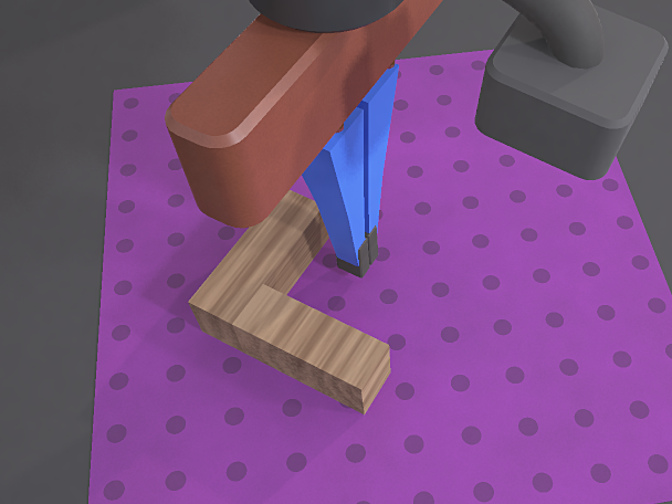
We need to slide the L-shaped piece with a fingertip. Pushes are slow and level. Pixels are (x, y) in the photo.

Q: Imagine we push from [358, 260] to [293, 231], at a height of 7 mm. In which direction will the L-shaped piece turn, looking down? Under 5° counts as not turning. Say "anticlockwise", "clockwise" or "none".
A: anticlockwise

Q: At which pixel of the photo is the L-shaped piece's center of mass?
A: [285, 304]

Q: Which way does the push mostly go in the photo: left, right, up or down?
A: left
